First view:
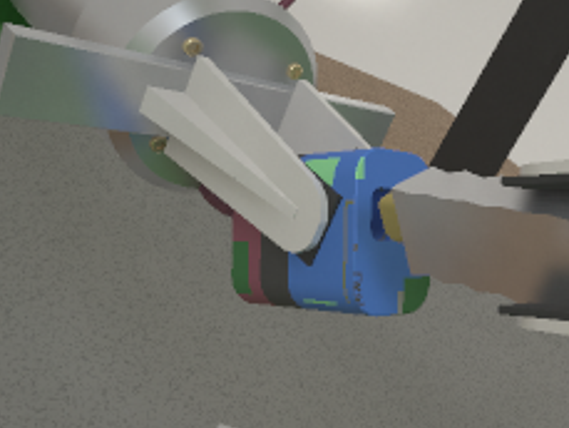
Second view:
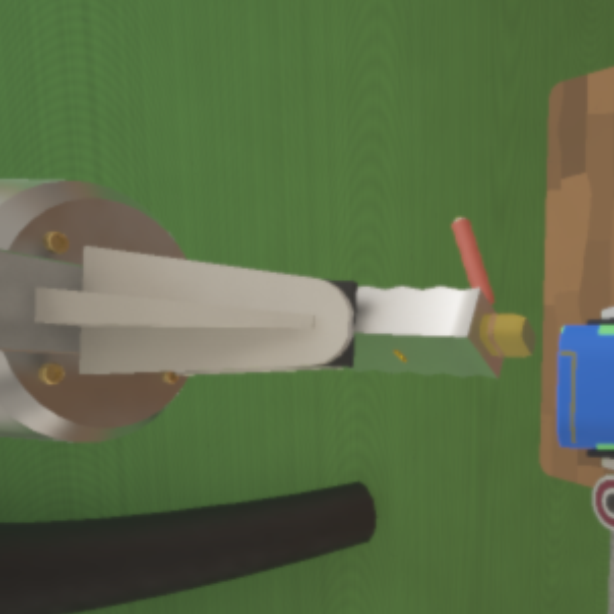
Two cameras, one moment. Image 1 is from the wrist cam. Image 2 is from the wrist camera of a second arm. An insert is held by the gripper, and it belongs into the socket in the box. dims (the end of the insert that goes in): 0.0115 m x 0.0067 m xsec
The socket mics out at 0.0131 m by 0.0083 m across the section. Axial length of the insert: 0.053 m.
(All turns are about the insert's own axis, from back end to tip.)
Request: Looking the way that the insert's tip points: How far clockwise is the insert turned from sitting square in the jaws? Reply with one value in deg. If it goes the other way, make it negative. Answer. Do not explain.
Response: -26

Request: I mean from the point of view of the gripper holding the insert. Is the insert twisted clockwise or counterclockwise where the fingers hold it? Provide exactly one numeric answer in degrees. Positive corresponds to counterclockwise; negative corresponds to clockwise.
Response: +26
